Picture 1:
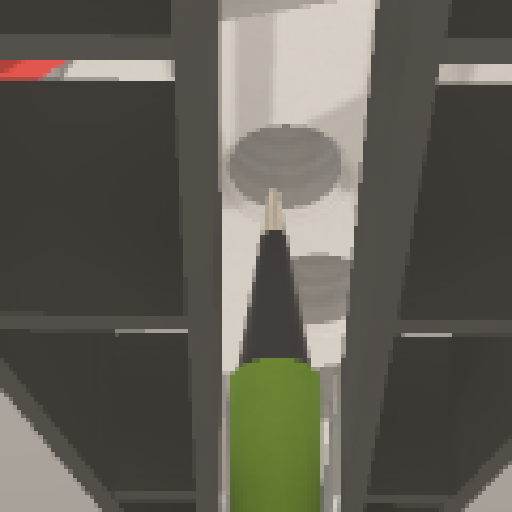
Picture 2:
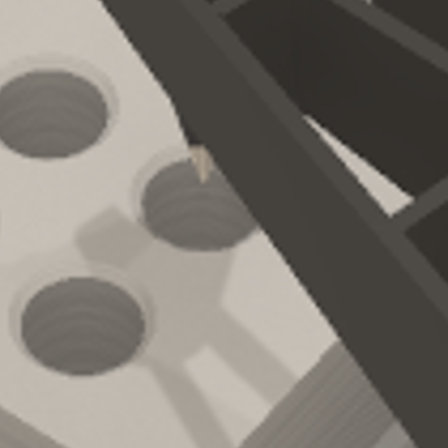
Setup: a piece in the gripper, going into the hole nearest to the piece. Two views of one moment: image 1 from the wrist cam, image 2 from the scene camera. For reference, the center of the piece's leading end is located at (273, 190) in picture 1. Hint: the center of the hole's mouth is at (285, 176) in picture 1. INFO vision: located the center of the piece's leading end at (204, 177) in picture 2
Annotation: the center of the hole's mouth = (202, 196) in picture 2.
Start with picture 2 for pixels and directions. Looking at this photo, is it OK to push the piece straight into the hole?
Not yet. Swing the piece's tail end 6 degrees right and 6 degrees closer to the camera, pivoting on its leading end. Move the piece 1.6 mm closer to the camera. Then slide it straight in.
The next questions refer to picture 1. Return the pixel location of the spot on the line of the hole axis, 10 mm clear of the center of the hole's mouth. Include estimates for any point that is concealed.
(285, 254)
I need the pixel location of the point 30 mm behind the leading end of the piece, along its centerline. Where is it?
(275, 457)
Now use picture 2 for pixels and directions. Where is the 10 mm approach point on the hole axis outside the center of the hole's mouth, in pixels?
(204, 129)
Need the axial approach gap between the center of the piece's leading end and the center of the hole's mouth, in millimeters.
0.9 mm
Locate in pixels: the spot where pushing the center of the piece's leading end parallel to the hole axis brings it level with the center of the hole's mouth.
(204, 183)
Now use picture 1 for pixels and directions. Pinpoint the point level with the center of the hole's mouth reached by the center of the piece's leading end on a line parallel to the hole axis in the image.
(273, 184)
